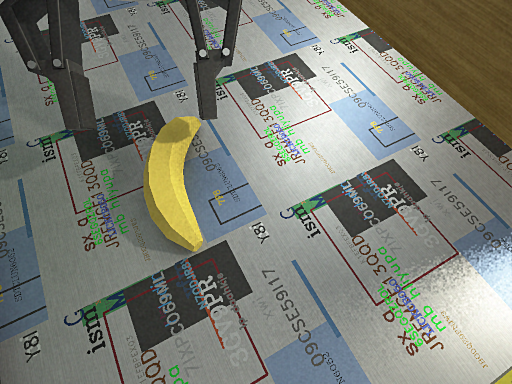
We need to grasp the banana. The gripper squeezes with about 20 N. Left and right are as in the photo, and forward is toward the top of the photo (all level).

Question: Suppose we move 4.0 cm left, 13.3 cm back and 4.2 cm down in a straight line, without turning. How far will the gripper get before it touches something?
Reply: About 4.9 cm
